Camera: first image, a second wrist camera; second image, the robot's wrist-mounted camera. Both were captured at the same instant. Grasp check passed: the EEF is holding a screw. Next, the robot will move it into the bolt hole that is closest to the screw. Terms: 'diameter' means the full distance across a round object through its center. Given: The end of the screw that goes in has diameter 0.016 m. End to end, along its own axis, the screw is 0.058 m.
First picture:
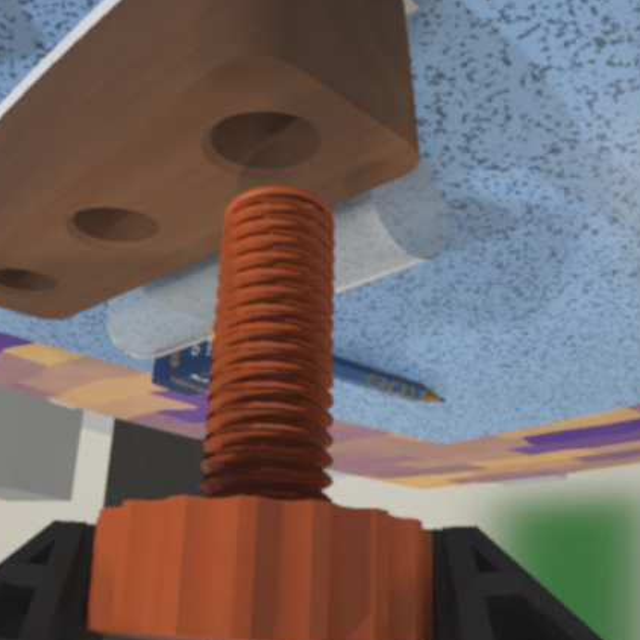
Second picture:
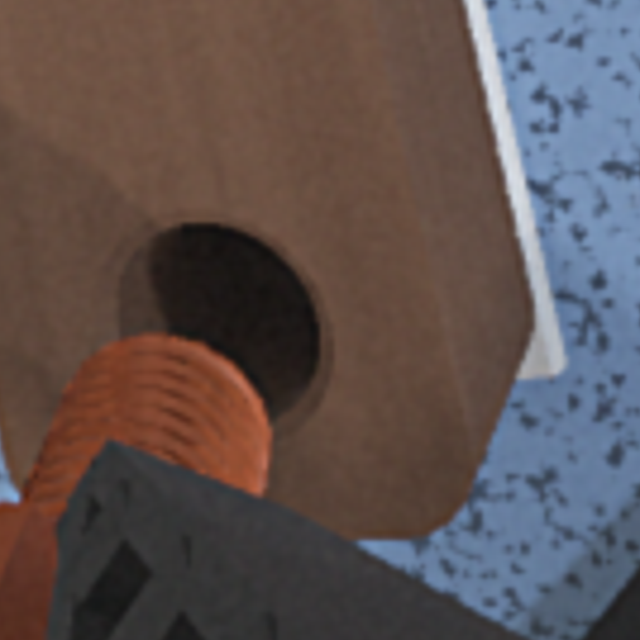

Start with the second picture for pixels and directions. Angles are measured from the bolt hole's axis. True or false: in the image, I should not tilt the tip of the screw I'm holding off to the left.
True

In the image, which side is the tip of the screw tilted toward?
Left

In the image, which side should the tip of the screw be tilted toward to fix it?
Right

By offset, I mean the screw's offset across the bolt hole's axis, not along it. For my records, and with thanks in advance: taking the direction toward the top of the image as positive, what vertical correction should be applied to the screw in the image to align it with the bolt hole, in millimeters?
+3 mm

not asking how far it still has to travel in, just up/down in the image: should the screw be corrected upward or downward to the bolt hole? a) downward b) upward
b

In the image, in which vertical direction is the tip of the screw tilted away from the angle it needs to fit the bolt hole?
Up

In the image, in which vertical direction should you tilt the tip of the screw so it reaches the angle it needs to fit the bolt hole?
Down

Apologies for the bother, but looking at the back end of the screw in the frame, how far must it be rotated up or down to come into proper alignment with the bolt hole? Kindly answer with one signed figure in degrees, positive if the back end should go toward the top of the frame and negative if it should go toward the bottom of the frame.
+4°
